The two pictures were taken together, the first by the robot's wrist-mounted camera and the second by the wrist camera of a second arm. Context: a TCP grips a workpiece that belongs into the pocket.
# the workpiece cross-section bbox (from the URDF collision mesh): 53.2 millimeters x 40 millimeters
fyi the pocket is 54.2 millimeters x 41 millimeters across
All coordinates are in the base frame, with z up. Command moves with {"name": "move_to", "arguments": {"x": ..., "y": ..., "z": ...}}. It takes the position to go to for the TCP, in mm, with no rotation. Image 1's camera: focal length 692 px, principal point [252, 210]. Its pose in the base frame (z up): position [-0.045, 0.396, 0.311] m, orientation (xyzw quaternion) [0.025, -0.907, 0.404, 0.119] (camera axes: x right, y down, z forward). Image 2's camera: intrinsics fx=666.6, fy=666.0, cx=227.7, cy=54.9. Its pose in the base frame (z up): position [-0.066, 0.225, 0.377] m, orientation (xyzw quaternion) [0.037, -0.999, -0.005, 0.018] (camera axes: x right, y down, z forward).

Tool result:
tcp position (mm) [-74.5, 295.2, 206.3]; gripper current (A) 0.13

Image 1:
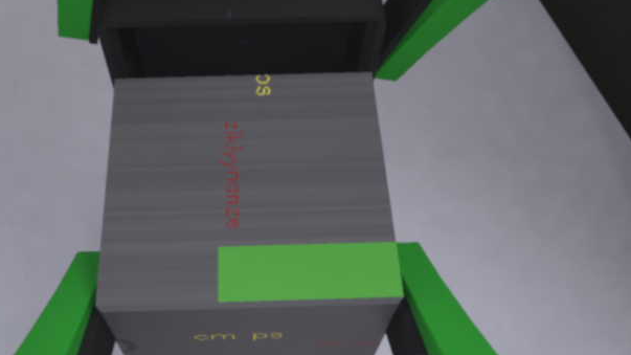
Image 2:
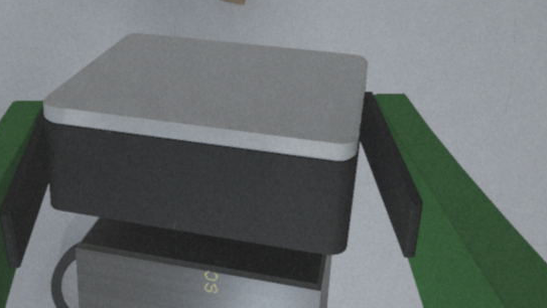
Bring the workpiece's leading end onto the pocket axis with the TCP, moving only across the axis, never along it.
{"name": "move_to", "arguments": {"x": -74.5, "y": 295.2, "z": 206.3}}

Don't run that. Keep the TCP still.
{"name": "move_to", "arguments": {"x": -74.5, "y": 295.2, "z": 206.3}}
